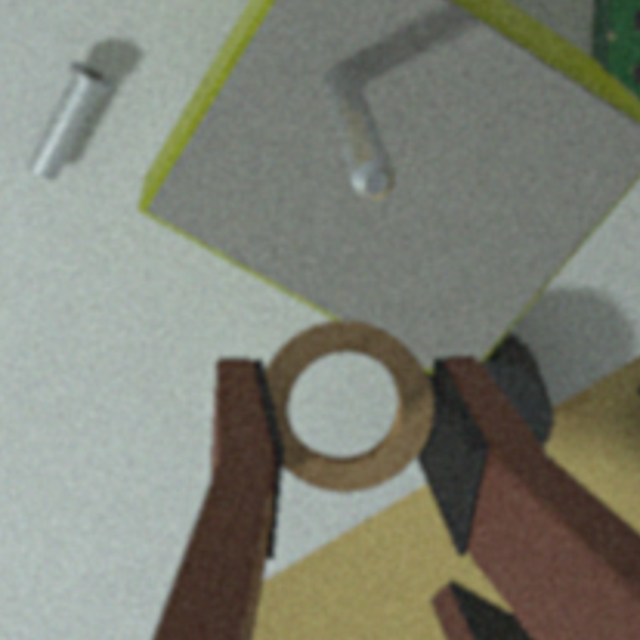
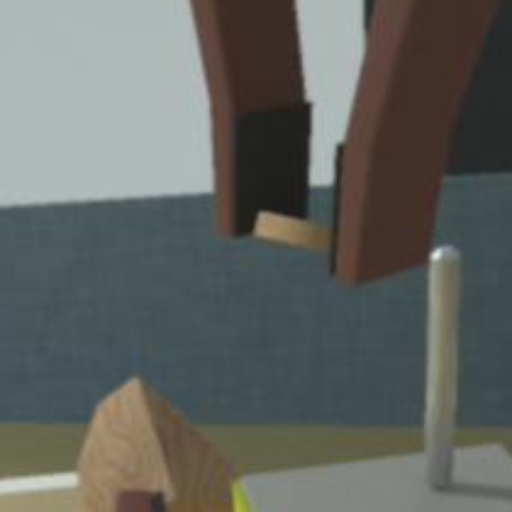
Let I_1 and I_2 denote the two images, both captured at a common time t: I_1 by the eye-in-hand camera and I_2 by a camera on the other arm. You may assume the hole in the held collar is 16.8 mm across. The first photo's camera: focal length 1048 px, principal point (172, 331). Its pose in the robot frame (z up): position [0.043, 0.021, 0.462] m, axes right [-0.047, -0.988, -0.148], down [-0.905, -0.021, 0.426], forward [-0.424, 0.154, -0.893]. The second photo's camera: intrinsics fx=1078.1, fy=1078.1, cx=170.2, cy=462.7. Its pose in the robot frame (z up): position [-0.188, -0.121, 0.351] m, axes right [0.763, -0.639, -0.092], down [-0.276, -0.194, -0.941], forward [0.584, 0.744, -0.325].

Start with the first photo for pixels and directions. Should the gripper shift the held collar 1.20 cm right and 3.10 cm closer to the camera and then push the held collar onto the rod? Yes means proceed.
No. Swing the held collar's rear end 7° left and 20° farther from the camera, pivoting on its leading end. Then make that move, and push it straight on.
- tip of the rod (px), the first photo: (375, 183)
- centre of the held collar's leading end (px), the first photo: (341, 402)
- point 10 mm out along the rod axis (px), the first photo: (384, 210)
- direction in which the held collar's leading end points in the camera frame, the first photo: [0.03, -0.13, 0.99]
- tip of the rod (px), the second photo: (445, 248)
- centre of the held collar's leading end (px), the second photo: (319, 250)
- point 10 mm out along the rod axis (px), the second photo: (447, 199)
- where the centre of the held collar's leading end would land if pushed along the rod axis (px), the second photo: (320, 283)
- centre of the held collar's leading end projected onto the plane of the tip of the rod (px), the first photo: (338, 381)
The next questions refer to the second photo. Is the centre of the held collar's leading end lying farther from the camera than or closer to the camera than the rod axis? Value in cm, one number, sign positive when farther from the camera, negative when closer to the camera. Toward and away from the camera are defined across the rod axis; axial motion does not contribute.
-2.26
